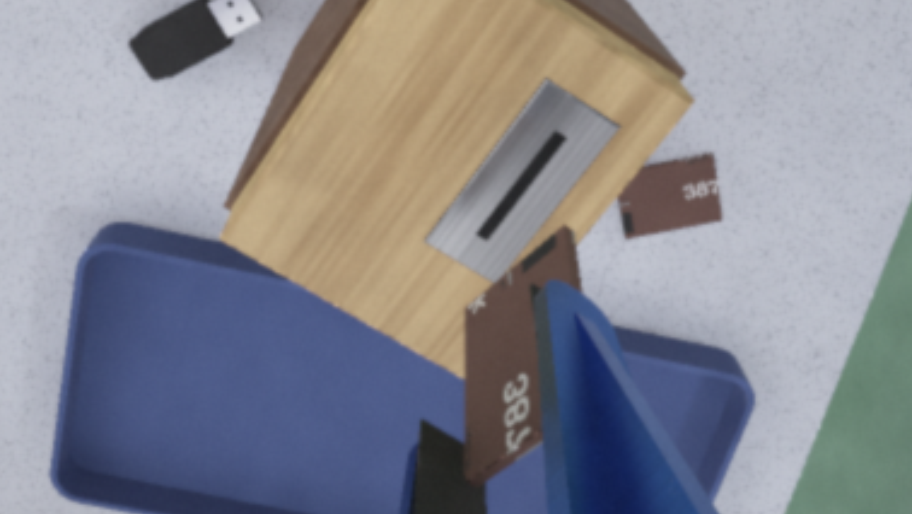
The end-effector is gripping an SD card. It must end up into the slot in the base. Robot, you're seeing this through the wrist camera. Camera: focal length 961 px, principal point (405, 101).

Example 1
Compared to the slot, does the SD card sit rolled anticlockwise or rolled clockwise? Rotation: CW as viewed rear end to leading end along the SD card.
Clockwise
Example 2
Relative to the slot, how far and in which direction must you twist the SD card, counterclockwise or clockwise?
Twist it 4.0° counterclockwise.
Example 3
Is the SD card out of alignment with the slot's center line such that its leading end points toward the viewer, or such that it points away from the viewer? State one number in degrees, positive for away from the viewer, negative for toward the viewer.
-15.2
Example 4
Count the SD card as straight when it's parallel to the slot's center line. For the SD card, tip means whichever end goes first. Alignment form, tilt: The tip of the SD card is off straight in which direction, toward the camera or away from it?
The tip is off straight by 15.2° toward the camera.
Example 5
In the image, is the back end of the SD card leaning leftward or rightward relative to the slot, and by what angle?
Leftward, 5.1°
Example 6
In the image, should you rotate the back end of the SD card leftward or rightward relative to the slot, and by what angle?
Rightward, 5.1°
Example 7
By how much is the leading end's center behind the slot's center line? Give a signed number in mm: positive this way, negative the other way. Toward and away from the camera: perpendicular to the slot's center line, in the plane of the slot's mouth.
3.2
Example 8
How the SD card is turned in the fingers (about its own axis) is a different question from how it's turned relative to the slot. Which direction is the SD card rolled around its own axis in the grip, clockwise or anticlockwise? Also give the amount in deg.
Clockwise, 3.1 degrees
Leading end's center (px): (517, 269)
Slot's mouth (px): (520, 186)
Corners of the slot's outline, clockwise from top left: (555, 129), (567, 137), (487, 241), (475, 234)
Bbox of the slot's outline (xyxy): [475, 129, 567, 241]
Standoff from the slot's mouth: 22.9 mm
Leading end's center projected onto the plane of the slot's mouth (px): (505, 205)
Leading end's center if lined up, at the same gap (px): (534, 248)
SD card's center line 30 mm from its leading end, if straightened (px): (538, 387)
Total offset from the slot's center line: 4.5 mm
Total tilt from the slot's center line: 16.0 degrees
